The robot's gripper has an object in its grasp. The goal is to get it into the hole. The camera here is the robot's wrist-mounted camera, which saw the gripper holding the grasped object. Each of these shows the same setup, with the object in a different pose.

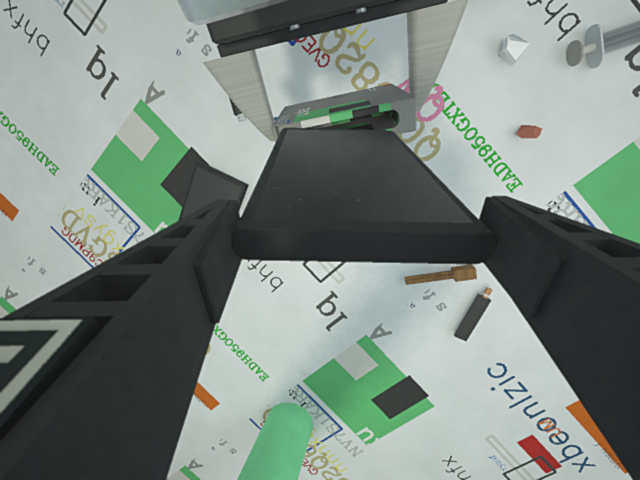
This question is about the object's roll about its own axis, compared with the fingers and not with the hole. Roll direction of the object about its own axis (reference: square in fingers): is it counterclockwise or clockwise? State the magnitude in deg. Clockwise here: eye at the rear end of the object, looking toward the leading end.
2° clockwise
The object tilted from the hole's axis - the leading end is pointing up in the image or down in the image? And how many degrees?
1° down
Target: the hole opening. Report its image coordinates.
(343, 128)
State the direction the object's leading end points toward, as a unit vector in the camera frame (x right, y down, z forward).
[-0.01, -0.53, 0.85]

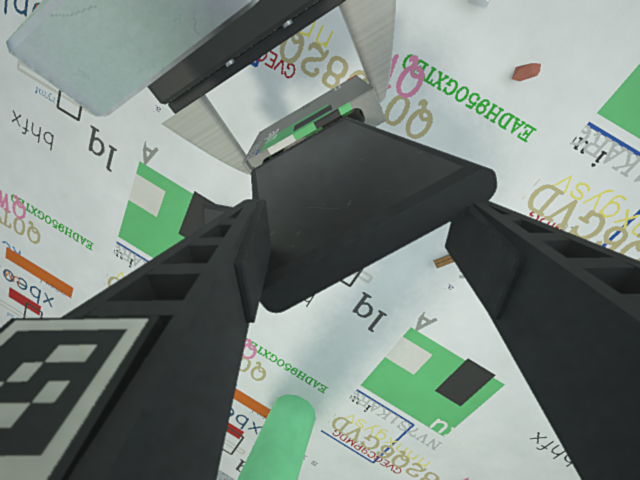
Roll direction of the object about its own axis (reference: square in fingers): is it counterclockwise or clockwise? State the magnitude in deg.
25° counterclockwise
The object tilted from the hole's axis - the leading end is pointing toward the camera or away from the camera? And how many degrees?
6° away
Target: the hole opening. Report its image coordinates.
(311, 142)
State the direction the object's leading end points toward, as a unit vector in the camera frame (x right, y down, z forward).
[-0.22, -0.46, 0.86]

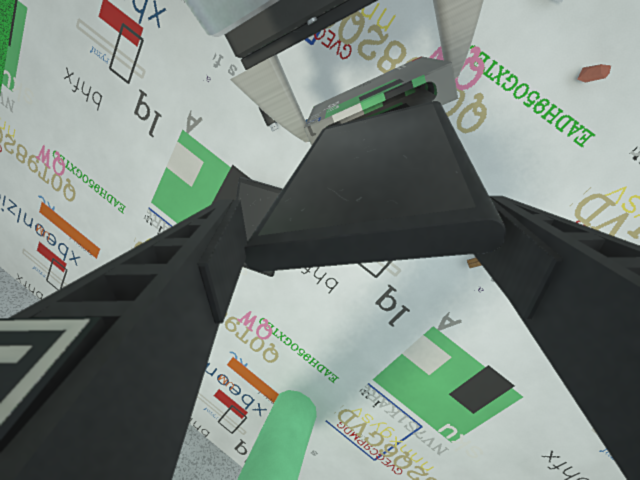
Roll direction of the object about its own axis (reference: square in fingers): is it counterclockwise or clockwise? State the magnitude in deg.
16° counterclockwise
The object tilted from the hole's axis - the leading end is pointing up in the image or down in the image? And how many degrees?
3° up
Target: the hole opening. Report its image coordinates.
(377, 113)
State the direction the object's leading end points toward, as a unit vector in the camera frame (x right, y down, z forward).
[0.20, -0.59, 0.78]

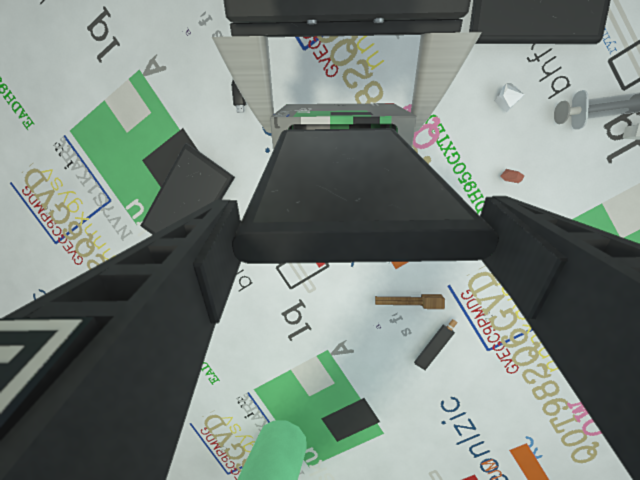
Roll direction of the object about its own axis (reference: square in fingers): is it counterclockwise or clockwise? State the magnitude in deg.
0°
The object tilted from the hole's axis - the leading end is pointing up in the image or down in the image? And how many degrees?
2° up
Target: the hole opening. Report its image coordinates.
(342, 133)
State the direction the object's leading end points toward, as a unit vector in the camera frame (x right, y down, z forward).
[-0.01, -0.53, 0.85]

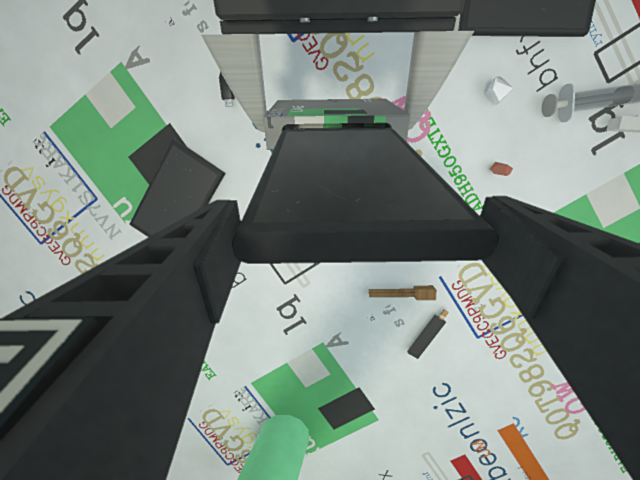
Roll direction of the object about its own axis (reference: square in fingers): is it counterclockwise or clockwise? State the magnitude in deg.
0°
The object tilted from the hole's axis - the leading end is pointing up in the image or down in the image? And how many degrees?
0°
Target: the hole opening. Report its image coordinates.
(336, 132)
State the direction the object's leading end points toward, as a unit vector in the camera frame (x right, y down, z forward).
[-0.01, -0.53, 0.85]
